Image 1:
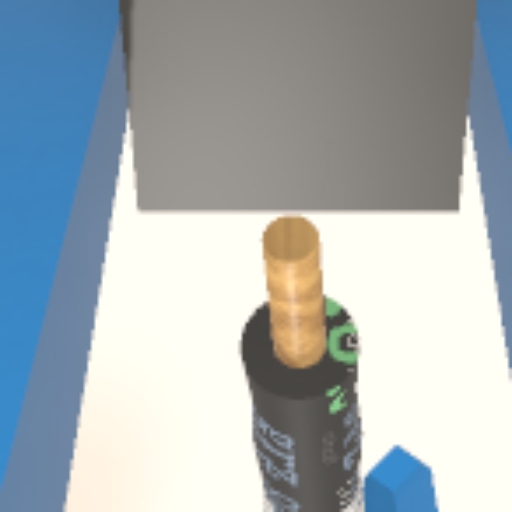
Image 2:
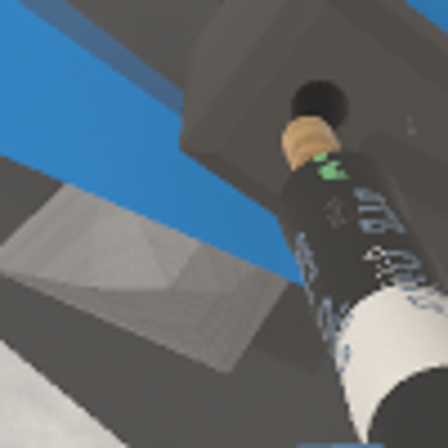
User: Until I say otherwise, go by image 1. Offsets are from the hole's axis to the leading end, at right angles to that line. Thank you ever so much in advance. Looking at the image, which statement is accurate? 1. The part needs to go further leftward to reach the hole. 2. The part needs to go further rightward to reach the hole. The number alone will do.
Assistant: 2
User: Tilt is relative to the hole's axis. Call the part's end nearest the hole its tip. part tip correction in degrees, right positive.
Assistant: 3
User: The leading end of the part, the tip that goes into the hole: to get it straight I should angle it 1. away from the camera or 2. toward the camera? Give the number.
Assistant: 1
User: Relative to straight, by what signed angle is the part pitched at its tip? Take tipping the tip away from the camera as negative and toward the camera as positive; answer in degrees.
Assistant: +8°
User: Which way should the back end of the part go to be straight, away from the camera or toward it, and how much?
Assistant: Toward the camera, 8 degrees.
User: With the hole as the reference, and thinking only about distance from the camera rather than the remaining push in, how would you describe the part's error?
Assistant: Closer to the camera than the target
